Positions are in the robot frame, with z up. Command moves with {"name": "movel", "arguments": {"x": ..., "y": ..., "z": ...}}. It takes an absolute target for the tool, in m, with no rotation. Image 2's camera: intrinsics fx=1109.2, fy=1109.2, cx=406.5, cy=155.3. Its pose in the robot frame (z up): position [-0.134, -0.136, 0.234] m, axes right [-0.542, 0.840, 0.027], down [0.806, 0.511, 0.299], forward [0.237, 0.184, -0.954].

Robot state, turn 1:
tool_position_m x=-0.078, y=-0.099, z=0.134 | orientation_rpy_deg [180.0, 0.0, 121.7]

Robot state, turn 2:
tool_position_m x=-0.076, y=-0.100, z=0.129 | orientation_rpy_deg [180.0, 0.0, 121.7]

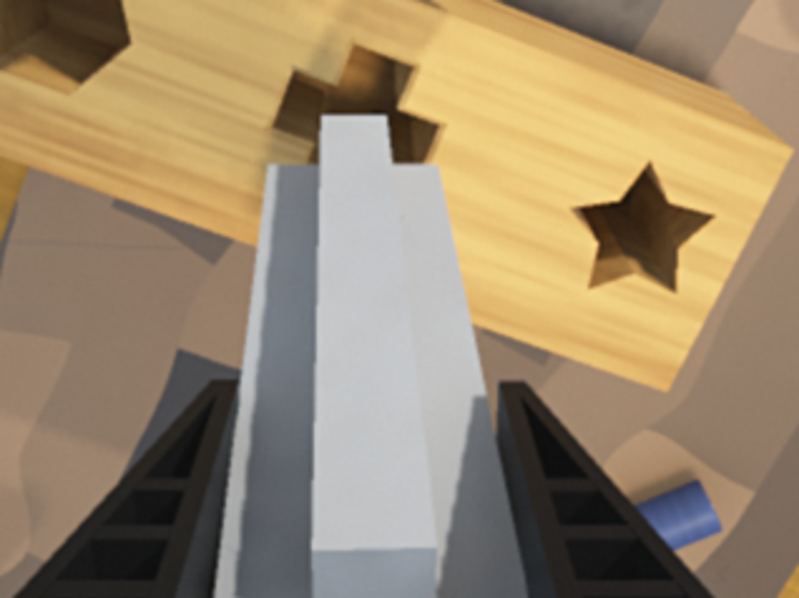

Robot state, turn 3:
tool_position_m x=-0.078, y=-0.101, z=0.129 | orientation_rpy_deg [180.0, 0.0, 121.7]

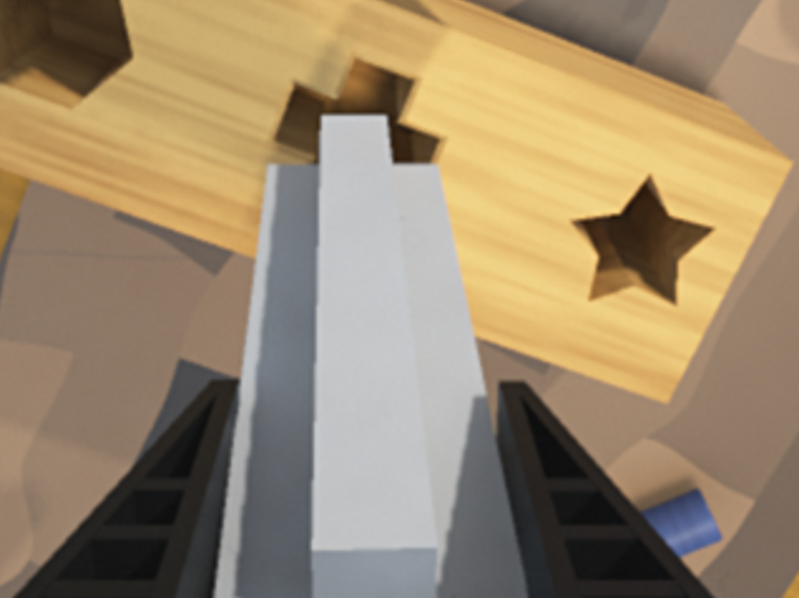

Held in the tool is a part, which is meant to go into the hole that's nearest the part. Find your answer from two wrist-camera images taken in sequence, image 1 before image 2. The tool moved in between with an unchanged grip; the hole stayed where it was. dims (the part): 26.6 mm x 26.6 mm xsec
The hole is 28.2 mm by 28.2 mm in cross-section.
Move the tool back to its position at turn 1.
{"name": "movel", "arguments": {"x": -0.078, "y": -0.099, "z": 0.134}}
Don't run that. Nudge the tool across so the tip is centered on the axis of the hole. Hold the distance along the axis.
{"name": "movel", "arguments": {"x": -0.079, "y": -0.101, "z": 0.129}}
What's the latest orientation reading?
[180.0, 0.0, 121.7]
